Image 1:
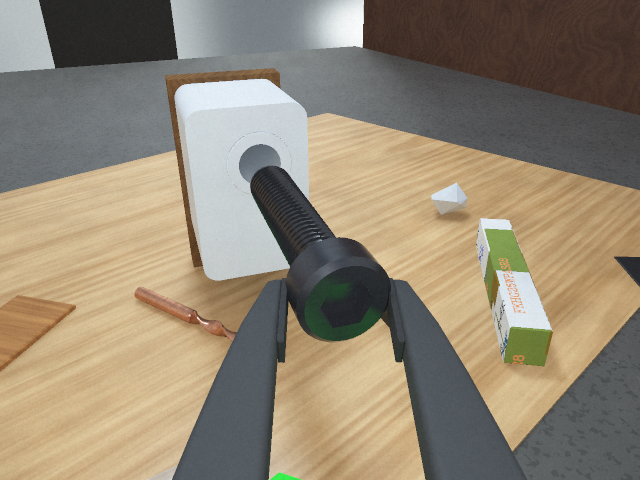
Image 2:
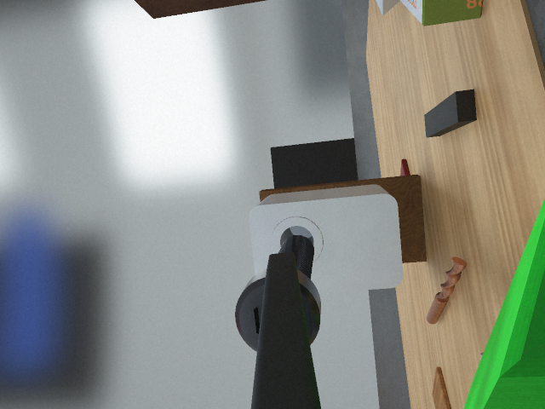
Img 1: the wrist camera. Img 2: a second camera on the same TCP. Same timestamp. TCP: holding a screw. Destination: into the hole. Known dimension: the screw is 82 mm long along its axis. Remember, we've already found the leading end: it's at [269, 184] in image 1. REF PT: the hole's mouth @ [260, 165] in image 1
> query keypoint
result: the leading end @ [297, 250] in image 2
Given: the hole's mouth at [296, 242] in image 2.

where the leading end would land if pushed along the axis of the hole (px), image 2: [300, 242]
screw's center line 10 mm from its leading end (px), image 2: [296, 256]
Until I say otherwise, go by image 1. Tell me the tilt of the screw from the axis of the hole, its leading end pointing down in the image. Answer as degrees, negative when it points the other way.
0
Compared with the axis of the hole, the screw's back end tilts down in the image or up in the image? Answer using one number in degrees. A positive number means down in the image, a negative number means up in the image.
0
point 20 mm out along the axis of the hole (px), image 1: [271, 182]
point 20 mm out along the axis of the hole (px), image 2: [293, 251]
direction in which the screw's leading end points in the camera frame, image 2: [0.13, -0.13, 0.98]
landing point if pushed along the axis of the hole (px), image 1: [260, 169]
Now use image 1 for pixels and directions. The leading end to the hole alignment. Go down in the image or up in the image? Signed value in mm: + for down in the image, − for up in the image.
-1.8
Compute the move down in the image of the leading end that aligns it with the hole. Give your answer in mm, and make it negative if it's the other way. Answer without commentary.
-1.8
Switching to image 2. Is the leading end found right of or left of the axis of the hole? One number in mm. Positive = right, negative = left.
+1.8
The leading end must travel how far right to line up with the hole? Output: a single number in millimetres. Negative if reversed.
-1.8
